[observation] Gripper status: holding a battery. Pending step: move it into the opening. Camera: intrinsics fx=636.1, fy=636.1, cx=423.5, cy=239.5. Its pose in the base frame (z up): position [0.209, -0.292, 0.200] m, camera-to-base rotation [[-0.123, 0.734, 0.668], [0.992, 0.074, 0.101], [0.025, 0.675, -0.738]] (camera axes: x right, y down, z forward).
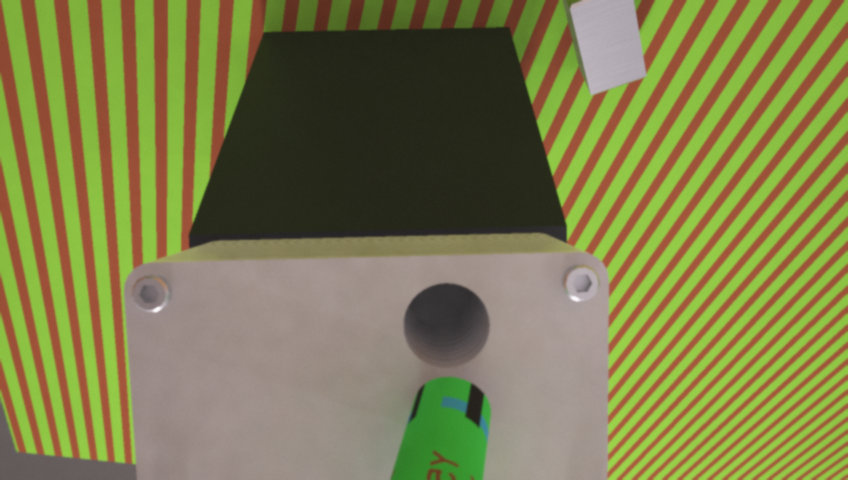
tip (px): (452, 407)
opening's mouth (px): (446, 325)
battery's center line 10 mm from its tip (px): (444, 445)
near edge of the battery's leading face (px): (443, 375)
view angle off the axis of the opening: 14 degrees
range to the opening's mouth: 11.9 cm
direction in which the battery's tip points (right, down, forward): [0.18, -0.40, 0.90]
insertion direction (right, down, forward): [-0.01, -0.10, 0.99]
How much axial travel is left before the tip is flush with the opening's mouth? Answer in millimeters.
Hard to tell from nearly end-on: roughly 0 to 12 mm. A side view would settle it.
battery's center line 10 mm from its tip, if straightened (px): (455, 429)
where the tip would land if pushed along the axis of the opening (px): (451, 403)
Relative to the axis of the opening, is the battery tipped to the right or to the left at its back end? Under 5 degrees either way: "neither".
left
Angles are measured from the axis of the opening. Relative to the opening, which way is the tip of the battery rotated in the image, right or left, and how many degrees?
Right, 14 degrees
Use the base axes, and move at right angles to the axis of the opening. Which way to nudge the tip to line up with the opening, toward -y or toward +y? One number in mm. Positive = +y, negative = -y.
-2
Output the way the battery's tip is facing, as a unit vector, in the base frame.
[0.29, 0.24, -0.93]
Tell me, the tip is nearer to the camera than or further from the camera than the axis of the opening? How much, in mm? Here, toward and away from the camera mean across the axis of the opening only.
15 mm further
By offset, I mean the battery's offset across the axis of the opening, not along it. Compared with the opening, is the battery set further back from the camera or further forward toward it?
Further back
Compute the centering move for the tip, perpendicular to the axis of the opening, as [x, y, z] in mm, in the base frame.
[-11.7, -2.2, -8.9]
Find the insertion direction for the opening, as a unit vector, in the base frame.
[0.59, 0.08, -0.80]
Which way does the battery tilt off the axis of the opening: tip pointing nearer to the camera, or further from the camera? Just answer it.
nearer
